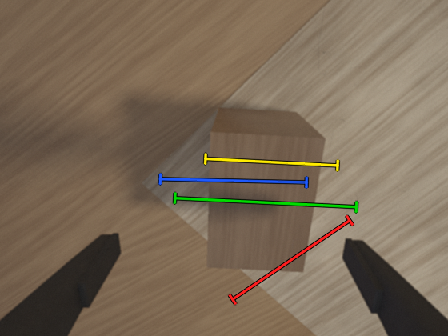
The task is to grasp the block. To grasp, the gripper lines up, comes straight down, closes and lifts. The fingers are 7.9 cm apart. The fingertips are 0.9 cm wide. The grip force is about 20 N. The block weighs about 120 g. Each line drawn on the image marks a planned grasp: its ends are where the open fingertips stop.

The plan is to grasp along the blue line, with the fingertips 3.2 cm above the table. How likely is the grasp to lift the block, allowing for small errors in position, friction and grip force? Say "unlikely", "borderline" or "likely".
likely
